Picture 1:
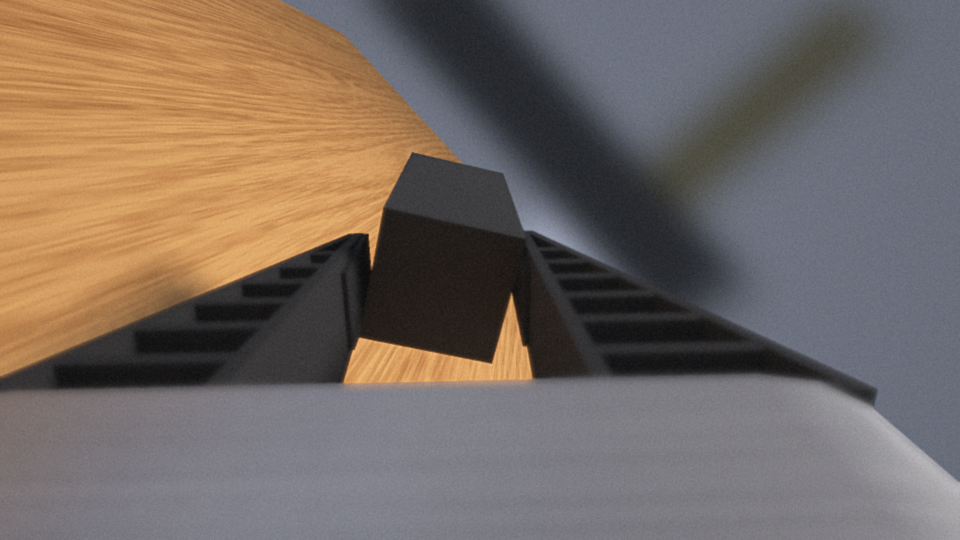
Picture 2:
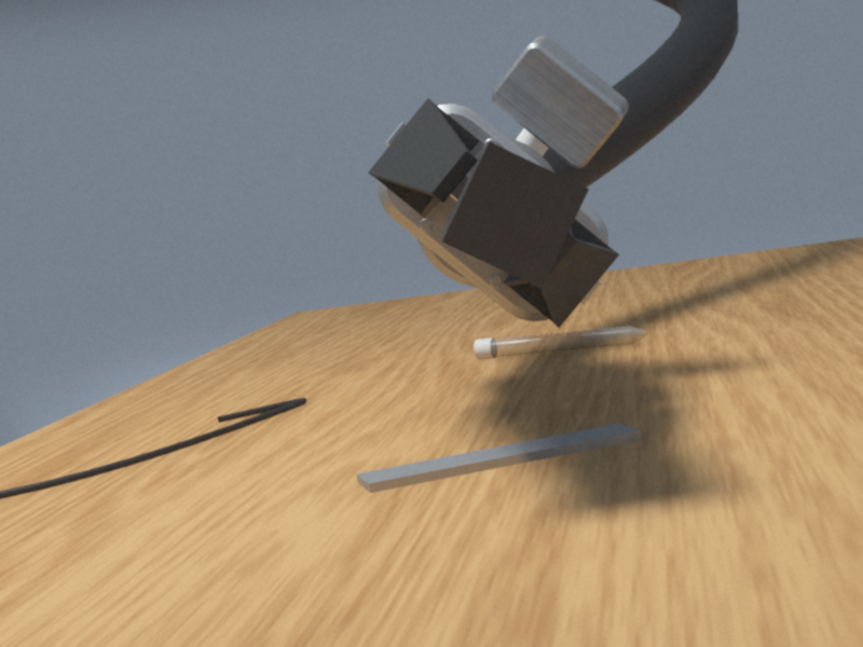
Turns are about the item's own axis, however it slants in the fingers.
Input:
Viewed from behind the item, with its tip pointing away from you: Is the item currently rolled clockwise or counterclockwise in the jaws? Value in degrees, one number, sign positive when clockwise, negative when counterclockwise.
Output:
13.9
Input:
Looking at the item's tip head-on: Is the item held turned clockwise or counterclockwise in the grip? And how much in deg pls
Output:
Counterclockwise, 13.9°
